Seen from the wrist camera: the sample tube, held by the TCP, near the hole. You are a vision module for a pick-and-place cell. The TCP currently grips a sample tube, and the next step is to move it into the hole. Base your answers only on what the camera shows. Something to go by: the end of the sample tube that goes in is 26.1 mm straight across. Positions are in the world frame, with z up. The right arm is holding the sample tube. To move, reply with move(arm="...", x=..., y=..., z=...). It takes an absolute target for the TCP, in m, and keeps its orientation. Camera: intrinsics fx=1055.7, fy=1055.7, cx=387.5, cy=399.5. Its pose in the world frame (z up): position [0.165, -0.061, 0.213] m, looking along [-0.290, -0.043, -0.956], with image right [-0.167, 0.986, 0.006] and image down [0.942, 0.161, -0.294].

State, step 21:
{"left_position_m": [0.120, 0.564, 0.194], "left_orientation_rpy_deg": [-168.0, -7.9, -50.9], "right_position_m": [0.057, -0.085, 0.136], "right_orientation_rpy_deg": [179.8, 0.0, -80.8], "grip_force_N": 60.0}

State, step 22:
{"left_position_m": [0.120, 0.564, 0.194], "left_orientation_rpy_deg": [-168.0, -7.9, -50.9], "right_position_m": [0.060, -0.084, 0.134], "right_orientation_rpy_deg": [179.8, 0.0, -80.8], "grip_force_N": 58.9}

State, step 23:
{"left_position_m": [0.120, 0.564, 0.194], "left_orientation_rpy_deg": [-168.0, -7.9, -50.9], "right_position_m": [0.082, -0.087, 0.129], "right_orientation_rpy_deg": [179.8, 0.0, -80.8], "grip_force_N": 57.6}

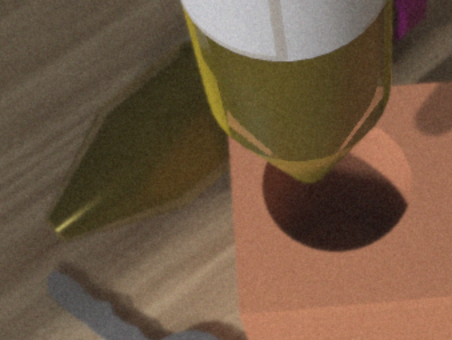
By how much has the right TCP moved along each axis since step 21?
[0.025, -0.002, -0.007]
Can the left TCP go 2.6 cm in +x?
move(arm="left", x=0.146, y=0.564, z=0.194)
